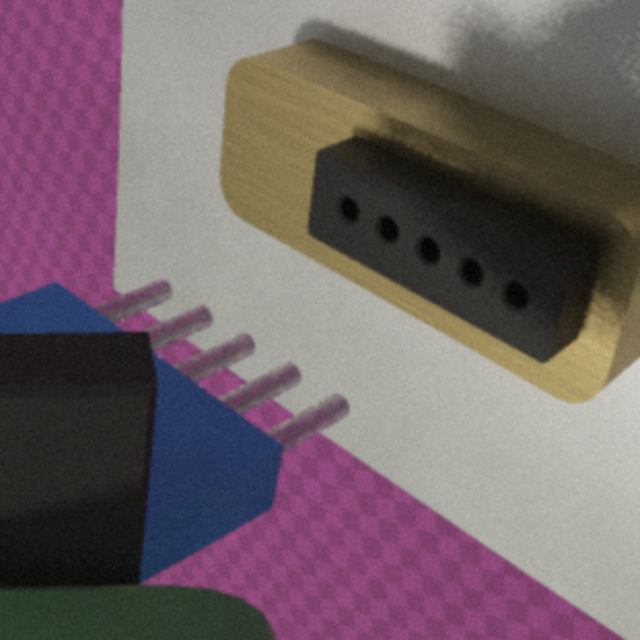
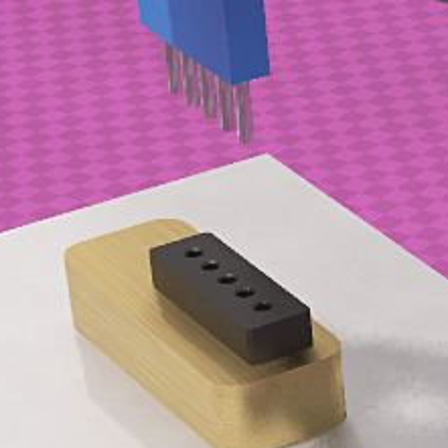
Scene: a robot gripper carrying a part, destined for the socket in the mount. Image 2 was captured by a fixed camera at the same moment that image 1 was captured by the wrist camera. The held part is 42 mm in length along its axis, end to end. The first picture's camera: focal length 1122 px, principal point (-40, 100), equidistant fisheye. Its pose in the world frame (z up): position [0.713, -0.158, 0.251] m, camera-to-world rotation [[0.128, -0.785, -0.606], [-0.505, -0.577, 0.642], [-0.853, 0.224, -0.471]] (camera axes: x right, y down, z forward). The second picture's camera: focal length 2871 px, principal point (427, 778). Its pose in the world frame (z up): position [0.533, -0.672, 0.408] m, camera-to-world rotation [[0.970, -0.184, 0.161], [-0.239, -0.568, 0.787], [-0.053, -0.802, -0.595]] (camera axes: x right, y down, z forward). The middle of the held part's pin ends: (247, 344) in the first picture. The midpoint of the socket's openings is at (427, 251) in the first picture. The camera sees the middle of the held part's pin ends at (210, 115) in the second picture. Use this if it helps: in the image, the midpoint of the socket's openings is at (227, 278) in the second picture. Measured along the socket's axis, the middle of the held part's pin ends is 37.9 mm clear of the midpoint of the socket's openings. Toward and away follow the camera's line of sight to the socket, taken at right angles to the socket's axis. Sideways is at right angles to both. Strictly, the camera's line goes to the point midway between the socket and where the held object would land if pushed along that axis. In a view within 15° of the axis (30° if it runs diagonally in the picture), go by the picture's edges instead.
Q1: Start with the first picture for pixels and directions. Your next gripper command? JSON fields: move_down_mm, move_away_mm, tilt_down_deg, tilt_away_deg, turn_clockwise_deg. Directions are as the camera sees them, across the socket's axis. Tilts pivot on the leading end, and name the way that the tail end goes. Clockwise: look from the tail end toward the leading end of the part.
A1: {"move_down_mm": -0.1, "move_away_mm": 0.1, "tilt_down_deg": 0, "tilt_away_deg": 0, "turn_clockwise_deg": 0}
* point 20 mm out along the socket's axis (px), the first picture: (339, 296)
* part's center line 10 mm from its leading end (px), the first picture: (187, 372)
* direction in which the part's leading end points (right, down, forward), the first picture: [0.85, -0.23, 0.47]
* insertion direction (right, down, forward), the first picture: [0.85, -0.22, 0.47]
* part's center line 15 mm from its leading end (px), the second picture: (203, 47)
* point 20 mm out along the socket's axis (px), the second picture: (218, 194)
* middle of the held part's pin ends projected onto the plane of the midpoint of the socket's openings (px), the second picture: (228, 279)
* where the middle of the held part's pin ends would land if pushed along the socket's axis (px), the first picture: (428, 251)
